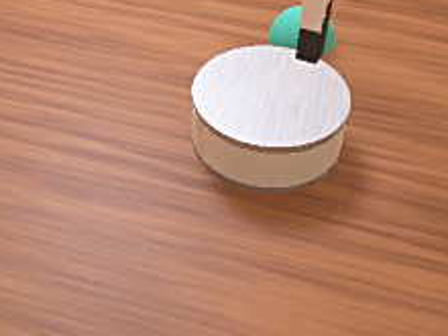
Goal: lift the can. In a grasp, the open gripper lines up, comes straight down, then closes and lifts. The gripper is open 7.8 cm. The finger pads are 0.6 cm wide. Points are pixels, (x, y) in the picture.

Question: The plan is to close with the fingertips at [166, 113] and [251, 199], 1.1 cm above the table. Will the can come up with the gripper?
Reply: No
